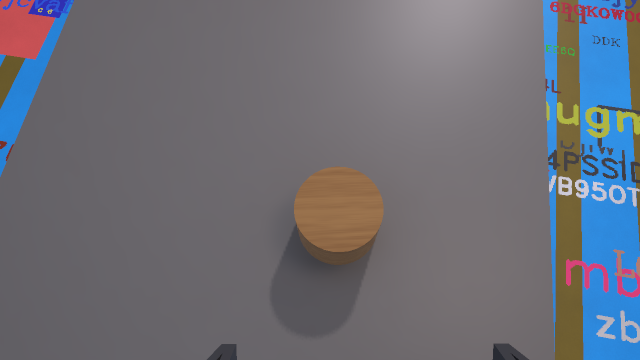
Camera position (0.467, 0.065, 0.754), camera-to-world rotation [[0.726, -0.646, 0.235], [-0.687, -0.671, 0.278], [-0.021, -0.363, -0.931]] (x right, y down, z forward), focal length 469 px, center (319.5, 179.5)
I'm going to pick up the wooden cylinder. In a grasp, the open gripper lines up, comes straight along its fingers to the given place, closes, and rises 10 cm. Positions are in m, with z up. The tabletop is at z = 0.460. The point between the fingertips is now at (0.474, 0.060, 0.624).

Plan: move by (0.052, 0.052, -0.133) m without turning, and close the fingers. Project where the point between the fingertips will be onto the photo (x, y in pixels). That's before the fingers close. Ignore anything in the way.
(347, 221)

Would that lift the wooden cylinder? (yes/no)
yes

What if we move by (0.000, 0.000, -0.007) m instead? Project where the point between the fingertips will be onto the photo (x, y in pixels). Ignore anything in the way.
(362, 354)

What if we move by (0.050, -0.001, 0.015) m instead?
(508, 210)

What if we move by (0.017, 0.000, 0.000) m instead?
(409, 306)

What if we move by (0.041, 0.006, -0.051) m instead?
(420, 265)

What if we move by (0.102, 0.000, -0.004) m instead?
(588, 119)
